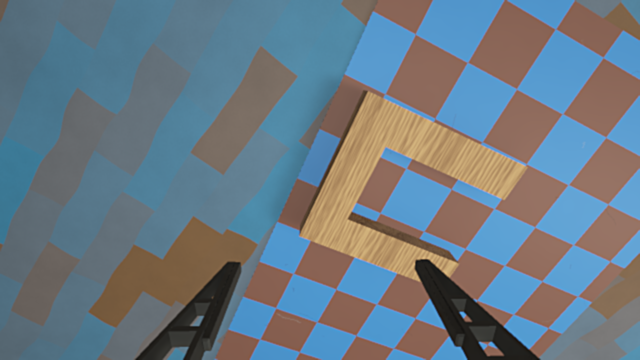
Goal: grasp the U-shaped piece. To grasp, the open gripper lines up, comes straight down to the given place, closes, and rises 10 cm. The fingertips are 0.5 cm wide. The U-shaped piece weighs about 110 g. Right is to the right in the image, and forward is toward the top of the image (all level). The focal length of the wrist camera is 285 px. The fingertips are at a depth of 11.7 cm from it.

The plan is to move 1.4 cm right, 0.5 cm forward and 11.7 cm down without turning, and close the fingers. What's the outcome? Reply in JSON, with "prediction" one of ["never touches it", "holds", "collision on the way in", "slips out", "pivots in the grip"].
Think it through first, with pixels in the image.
Open fingertips: (294, 169) and (383, 168)
Their height above the table: 0.6 cm
Way in: clear.
The fingers overlap it by 1.3 cm from their tips.
Width at the pads: 3.3 cm
Once gripped, the pads press on it about 20° from head-on.
Weight: about 110 g
Center of mass: (394, 193), 4.3 cm horizontally from the middle of where it's gripped
The pads can hold that.
Answer: {"prediction": "holds"}
